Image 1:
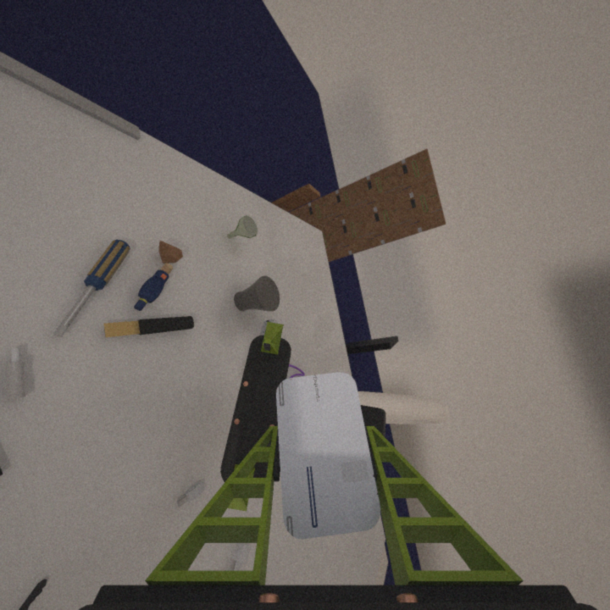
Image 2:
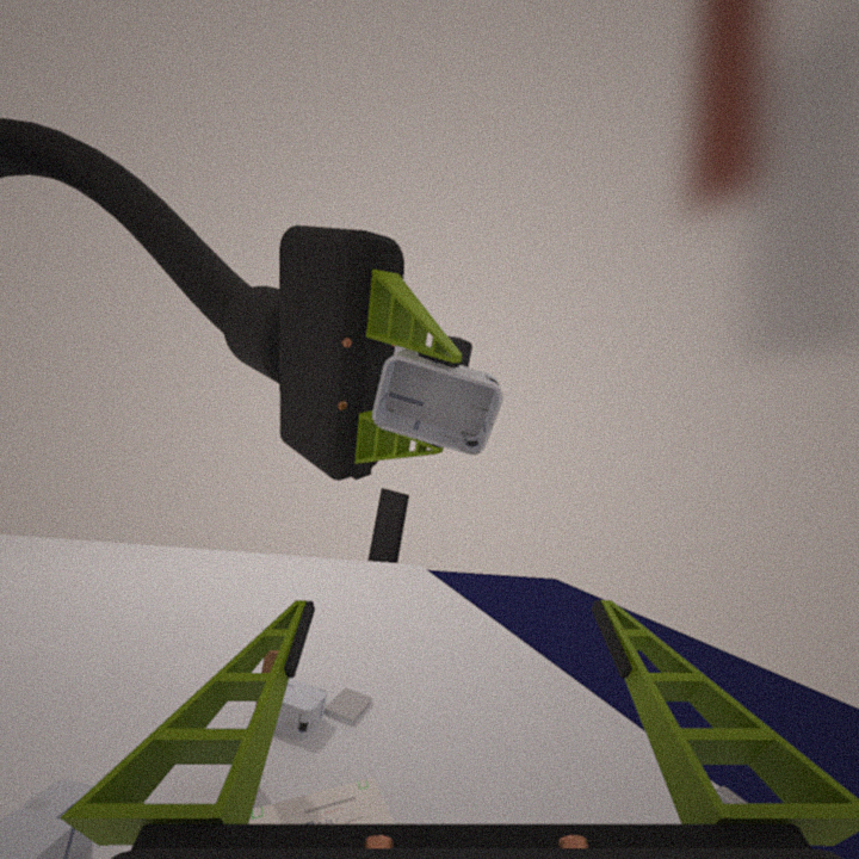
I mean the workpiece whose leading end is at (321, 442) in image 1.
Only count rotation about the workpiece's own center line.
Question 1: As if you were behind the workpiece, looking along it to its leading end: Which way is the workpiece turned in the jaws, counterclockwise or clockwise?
Counterclockwise

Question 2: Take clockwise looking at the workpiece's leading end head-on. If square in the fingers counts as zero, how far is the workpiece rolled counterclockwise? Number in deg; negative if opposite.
-6
